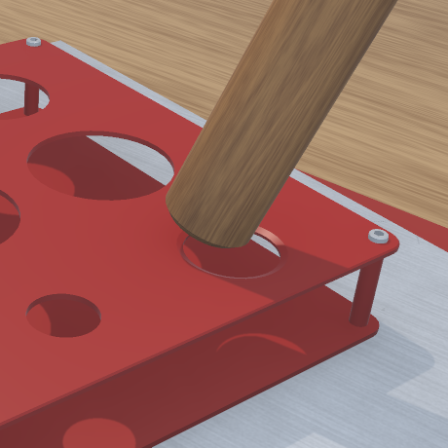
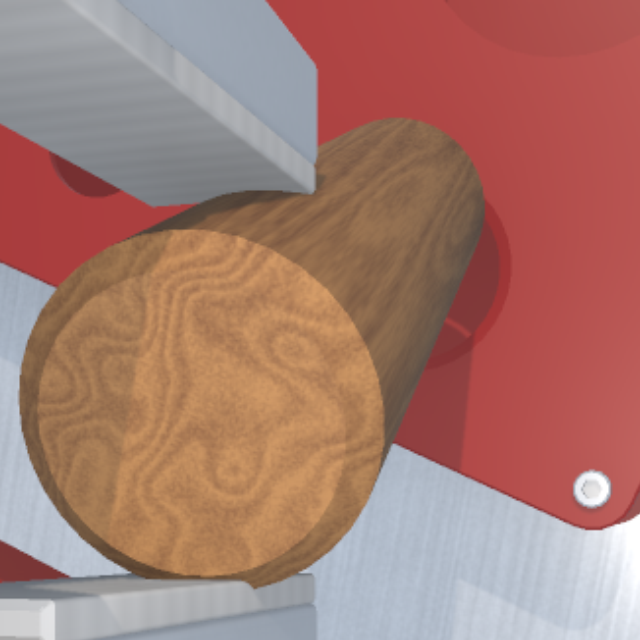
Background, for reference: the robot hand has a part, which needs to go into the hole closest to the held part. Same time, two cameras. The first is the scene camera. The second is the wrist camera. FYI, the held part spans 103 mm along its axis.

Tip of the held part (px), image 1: [204, 223]
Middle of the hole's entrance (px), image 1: [232, 247]
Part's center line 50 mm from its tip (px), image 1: [307, 45]
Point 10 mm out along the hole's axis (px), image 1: [237, 212]
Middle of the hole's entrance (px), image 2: [412, 271]
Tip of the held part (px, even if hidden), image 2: [398, 207]
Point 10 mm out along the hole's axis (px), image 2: [392, 259]
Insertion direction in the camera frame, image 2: [0.30, -0.04, 0.95]
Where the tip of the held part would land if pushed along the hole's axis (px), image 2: [407, 214]
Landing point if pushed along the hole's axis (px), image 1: [202, 240]
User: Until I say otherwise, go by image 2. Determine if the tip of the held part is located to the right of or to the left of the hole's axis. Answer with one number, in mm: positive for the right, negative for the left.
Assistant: -0.7
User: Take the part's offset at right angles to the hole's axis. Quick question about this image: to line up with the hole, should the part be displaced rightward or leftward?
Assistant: It should be displaced rightward.
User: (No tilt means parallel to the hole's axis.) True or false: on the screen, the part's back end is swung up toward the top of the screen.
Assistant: False
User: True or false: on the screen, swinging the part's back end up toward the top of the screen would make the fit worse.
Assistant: False
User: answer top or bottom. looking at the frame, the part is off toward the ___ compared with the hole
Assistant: top
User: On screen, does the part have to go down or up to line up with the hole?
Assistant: Down
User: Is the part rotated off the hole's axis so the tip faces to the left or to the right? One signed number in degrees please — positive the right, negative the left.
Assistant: -7.2
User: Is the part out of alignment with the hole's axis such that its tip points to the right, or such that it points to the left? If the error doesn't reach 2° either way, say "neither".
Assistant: Left
